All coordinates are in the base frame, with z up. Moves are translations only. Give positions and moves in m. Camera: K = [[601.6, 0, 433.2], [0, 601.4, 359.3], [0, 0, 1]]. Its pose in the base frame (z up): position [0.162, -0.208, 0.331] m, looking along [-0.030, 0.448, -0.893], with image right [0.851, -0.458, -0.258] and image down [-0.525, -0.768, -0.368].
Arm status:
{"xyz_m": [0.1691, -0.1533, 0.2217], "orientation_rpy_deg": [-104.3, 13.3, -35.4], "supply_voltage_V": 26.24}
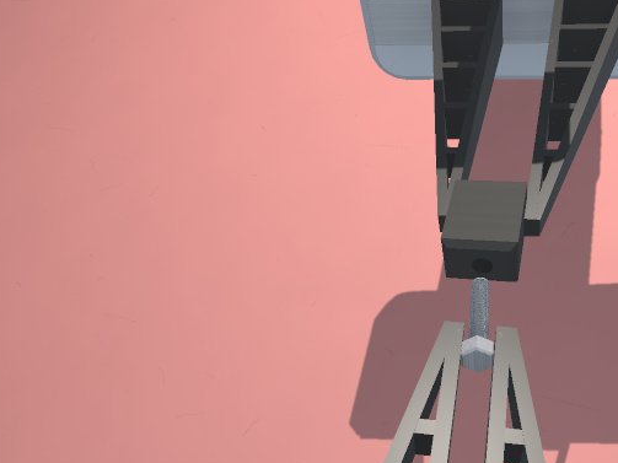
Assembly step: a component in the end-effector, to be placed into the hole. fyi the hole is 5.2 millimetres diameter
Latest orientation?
[-104.3, 13.3, -35.4]
